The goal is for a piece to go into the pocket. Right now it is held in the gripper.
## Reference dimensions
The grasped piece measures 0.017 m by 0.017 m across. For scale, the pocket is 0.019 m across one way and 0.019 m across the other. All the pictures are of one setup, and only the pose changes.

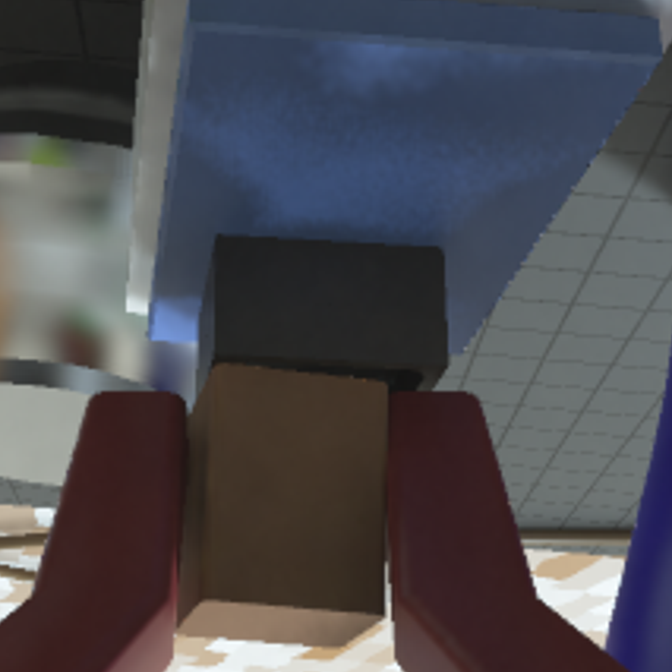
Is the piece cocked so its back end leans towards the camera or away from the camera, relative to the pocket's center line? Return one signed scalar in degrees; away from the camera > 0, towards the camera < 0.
0
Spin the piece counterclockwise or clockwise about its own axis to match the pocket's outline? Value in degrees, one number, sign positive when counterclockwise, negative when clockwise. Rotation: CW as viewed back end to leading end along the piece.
5
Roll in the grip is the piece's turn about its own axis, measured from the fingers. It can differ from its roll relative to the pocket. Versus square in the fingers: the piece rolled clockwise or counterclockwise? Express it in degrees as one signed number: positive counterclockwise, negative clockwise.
-13
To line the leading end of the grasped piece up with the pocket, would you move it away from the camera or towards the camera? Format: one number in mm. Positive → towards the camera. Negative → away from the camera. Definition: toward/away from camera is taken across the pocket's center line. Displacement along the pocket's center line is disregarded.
-0.9
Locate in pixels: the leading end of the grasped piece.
(284, 401)
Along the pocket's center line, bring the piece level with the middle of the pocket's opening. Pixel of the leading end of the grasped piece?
(284, 396)
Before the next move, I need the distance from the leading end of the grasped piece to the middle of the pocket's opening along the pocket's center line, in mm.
0.5

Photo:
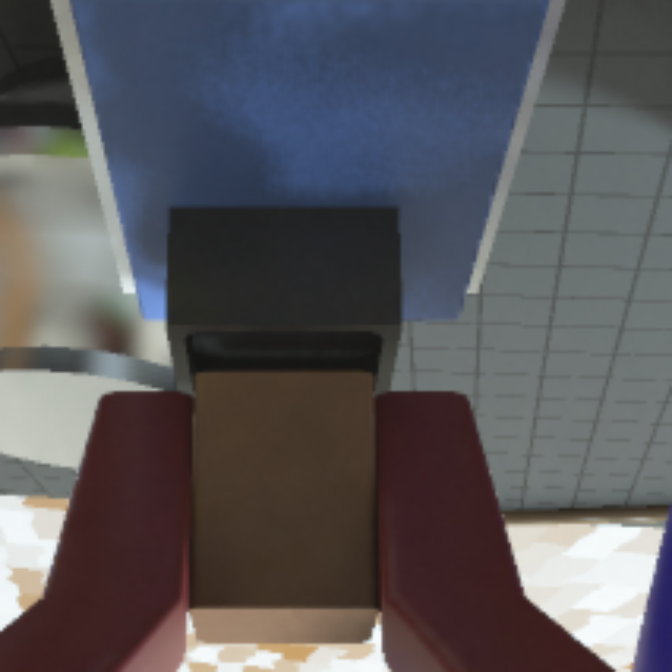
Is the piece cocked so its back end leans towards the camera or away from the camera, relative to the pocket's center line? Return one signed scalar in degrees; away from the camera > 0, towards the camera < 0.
0
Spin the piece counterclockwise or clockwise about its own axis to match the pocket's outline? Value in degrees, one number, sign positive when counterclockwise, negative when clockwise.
0
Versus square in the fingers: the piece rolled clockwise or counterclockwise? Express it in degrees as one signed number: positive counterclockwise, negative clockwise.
0
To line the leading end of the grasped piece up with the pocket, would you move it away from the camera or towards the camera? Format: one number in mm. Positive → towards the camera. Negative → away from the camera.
0.0
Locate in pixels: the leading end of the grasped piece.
(283, 401)
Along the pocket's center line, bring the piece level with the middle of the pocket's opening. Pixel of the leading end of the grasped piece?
(283, 366)
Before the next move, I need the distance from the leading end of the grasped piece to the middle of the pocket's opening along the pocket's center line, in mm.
3.6

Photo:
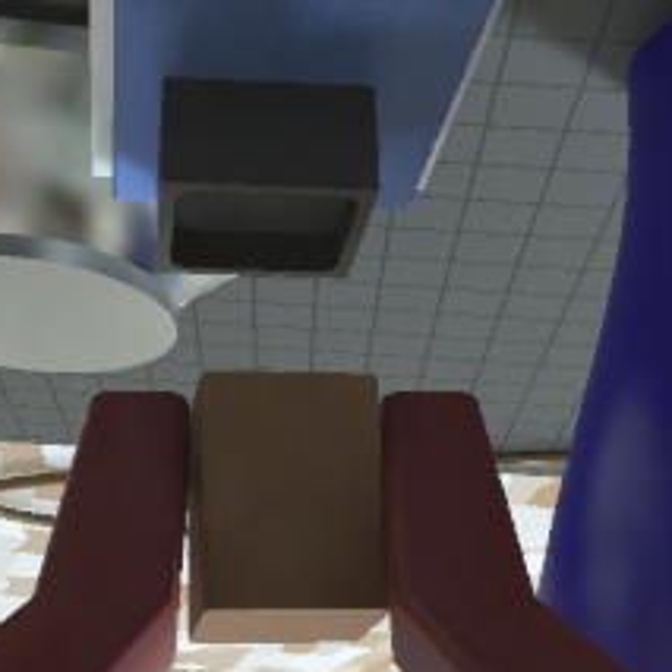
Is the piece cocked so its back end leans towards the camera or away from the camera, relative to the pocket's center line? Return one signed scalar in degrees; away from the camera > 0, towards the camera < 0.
0
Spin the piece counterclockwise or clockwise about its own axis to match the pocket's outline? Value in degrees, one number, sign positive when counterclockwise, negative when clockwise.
2
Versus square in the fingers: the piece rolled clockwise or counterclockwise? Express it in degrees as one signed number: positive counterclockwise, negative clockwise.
-9
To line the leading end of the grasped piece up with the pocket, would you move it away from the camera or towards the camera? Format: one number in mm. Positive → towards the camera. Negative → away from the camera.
-5.1
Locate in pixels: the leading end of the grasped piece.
(278, 401)
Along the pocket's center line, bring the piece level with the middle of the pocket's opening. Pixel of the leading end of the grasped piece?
(276, 212)
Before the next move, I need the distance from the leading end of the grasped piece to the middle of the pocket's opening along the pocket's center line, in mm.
20.9

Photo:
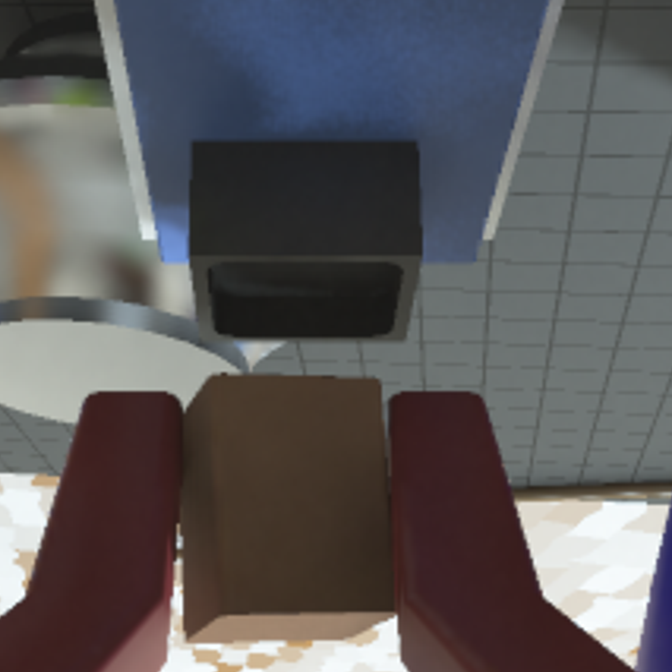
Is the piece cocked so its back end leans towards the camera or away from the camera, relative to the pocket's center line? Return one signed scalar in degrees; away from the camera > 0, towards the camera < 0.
3
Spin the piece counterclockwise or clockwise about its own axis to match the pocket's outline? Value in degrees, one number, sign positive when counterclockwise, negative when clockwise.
15
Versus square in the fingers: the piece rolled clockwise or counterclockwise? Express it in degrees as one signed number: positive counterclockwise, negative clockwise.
-15
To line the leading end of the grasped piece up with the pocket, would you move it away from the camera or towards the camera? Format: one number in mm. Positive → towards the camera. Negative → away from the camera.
0.9
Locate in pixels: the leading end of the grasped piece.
(275, 401)
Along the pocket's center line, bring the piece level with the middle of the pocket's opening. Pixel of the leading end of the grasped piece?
(275, 305)
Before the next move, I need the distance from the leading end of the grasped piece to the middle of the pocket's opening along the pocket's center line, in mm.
10.4

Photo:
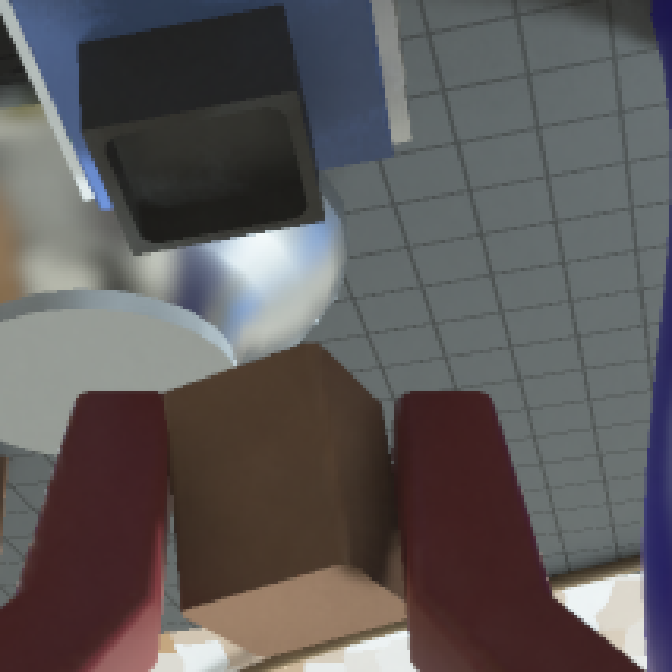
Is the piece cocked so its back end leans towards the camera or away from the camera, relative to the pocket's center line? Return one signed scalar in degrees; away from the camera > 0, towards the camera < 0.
2
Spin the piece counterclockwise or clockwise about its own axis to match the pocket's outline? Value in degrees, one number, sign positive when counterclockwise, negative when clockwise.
-18
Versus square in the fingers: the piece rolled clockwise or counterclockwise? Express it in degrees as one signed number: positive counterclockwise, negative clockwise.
26
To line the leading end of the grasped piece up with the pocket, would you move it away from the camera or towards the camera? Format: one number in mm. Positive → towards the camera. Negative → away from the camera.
4.3
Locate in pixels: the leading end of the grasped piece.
(274, 400)
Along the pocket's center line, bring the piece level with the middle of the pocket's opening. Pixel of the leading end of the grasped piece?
(250, 199)
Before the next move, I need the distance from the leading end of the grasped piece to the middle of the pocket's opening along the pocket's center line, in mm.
25.6
